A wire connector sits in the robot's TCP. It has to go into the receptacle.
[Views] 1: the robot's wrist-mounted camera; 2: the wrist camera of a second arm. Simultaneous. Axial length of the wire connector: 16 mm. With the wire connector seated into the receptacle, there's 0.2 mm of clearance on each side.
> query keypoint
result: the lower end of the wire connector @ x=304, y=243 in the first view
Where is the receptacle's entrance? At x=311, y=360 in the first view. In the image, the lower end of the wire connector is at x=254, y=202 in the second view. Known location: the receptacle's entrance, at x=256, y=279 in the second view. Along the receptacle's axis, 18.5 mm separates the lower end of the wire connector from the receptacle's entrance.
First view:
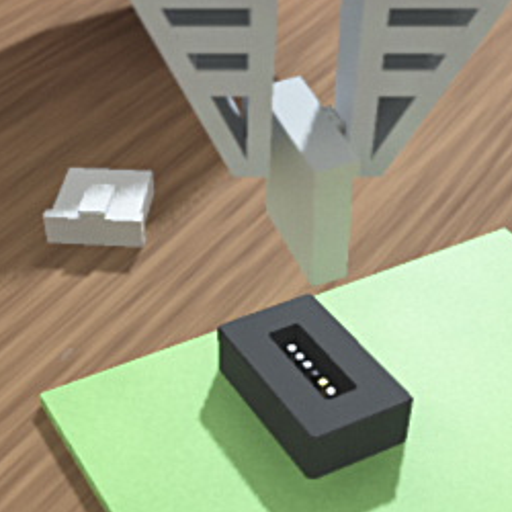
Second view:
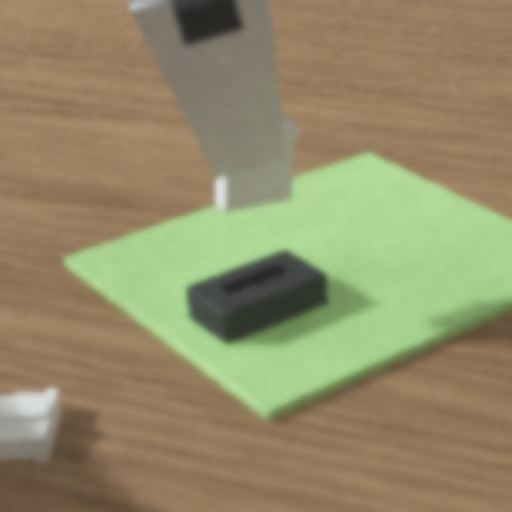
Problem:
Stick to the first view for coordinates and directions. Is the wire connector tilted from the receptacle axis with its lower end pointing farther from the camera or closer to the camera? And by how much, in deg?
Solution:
5.6 degrees farther
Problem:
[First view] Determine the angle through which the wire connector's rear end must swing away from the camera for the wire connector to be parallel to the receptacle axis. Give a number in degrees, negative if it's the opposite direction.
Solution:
5.6
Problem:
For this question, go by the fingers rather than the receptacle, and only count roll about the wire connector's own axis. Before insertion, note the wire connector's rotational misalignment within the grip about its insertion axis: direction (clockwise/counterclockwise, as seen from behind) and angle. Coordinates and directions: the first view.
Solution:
Counterclockwise, 18.6°
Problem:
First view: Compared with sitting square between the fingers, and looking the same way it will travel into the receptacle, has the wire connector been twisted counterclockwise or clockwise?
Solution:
counterclockwise
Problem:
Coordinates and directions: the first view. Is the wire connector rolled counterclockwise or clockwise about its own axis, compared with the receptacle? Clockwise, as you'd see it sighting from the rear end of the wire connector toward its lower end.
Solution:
Clockwise
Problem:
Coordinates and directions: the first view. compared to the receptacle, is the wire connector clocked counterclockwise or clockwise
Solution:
clockwise
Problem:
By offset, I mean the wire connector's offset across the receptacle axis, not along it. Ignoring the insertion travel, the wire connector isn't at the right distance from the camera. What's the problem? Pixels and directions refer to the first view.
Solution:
It's too close to the camera.
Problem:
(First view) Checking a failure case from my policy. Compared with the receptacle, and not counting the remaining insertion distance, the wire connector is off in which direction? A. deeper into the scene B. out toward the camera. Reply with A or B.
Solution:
B
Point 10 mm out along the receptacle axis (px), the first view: x=315, y=298
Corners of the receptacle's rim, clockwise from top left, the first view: x=266, y=333, x=297, y=322, x=359, y=388, x=326, y=400
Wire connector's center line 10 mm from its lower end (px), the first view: x=306, y=171
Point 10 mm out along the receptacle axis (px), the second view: x=253, y=236
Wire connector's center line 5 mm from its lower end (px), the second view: x=255, y=179
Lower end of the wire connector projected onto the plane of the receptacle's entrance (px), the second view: x=260, y=282
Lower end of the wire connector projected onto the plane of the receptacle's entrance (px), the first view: x=299, y=363
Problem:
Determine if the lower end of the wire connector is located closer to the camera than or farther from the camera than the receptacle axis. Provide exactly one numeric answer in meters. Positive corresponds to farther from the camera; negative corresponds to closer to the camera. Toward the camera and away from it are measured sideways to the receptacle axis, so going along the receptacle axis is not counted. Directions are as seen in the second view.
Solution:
-0.002
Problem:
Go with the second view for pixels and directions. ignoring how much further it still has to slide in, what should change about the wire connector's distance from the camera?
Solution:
make it farther
